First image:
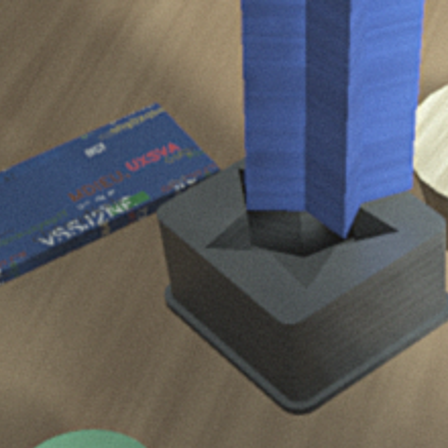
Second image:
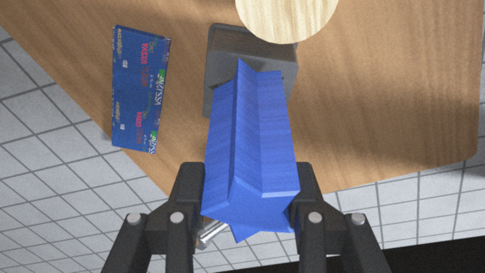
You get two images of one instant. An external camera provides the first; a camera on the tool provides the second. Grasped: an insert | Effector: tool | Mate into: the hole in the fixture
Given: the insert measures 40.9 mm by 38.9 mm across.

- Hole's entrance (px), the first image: [300, 217]
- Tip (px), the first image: [323, 186]
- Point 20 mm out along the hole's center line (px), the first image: [294, 155]
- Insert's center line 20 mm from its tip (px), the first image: [324, 118]
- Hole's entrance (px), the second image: [247, 92]
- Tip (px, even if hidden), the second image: [250, 88]
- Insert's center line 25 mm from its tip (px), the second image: [250, 111]
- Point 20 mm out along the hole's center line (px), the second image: [247, 112]
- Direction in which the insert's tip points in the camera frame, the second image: [0.00, -0.63, 0.78]
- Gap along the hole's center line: 5.9 mm
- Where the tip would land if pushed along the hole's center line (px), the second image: [250, 82]
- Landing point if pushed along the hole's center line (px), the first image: [325, 204]
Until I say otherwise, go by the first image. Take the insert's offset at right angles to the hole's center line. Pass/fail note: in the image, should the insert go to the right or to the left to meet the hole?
To the left
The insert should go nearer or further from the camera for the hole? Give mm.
Nearer, 4.1 mm.
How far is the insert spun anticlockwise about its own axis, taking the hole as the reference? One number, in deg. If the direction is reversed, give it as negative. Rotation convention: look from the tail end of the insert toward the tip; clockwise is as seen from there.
9
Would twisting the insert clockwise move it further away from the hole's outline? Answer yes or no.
No
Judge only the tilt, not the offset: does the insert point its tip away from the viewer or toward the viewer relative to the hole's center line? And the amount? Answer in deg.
3 degrees toward
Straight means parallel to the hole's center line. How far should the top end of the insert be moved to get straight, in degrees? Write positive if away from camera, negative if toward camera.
-3°
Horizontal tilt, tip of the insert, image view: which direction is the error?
Left
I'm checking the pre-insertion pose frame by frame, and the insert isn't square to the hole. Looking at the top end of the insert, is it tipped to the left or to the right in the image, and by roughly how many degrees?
To the right, about 4°
